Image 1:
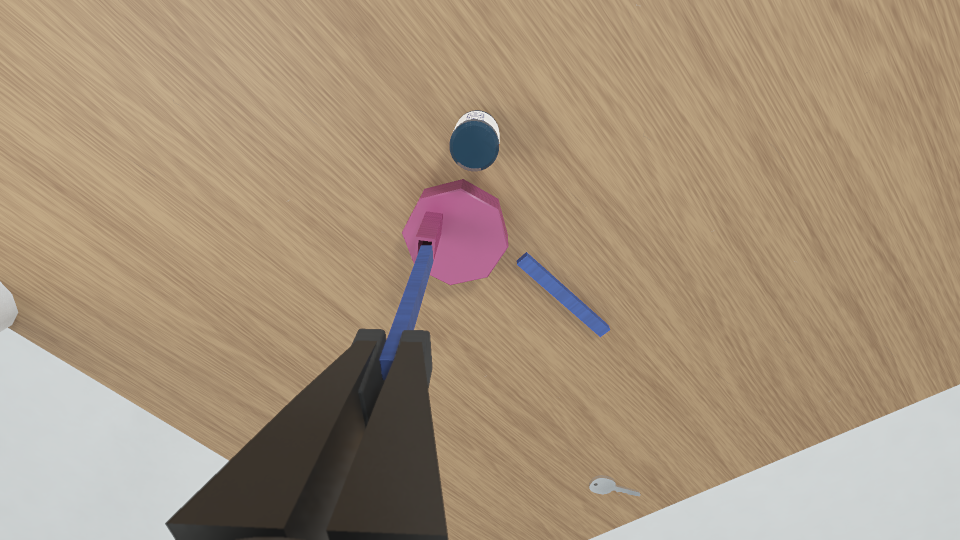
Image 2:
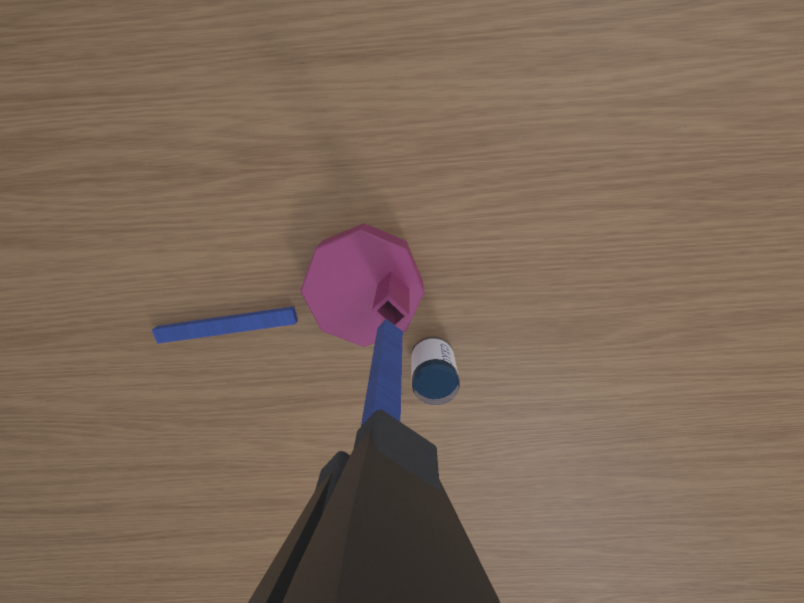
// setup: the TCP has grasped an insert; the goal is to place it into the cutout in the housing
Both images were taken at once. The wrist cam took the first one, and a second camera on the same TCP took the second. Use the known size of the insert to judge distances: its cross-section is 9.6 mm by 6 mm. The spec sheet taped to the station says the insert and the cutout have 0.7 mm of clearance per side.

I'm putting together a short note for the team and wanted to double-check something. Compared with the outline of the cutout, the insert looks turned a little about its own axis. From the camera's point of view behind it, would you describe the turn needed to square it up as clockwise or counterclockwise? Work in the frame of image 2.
Clockwise
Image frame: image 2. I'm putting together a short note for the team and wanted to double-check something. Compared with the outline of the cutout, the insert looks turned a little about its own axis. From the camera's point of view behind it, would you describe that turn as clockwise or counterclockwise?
Counterclockwise
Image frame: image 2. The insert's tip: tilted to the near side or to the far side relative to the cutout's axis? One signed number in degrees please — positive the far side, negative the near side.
0.1
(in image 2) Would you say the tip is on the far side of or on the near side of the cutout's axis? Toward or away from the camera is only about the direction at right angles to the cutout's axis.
far side
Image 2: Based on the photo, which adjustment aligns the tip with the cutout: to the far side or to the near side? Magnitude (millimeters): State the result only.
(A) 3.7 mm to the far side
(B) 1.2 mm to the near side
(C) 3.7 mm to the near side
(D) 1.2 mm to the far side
C
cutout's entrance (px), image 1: (424, 249)
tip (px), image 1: (427, 253)
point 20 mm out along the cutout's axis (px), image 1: (418, 267)
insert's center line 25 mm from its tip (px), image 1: (419, 277)
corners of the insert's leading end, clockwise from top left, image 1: (421, 245), (432, 245), (433, 261), (422, 261)
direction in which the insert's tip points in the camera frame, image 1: [0.04, -0.49, 0.87]
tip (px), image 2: (390, 329)
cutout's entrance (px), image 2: (390, 313)
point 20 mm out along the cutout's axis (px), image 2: (388, 332)
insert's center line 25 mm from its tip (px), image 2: (387, 357)
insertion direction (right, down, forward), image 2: [0.01, -0.36, 0.93]
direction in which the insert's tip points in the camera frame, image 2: [0.01, -0.36, 0.93]
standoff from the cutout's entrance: 9.0 mm
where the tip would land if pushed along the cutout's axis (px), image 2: (390, 321)
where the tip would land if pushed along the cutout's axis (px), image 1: (429, 246)
